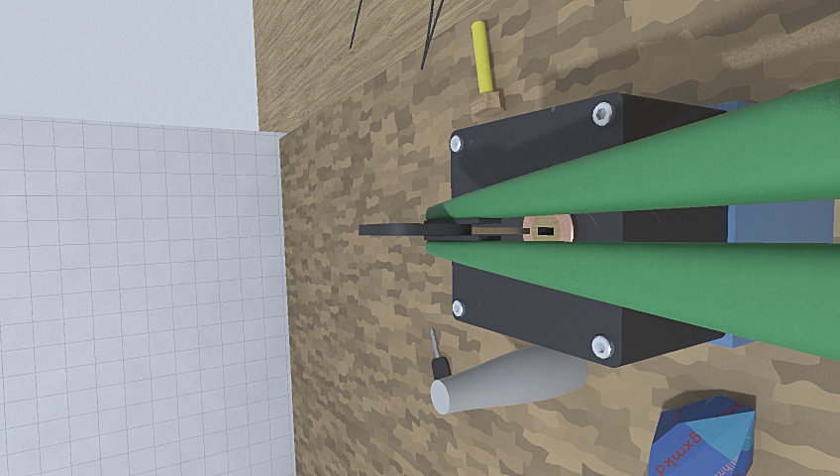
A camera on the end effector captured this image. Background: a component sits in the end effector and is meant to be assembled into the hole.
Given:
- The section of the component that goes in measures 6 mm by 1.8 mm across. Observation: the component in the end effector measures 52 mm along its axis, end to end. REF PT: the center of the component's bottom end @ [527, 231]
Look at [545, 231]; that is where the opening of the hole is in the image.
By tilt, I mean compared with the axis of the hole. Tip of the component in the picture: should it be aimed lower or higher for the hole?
higher
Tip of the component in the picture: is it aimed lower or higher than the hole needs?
lower
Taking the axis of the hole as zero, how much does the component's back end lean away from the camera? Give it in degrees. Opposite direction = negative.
2
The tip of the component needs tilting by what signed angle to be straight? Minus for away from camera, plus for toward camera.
-2°
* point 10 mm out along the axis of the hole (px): [521, 232]
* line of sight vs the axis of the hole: 44°
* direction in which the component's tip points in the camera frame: [0.87, 0.00, 0.50]
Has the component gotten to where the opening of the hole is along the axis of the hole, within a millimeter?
no
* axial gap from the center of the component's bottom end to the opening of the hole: 8.1 mm
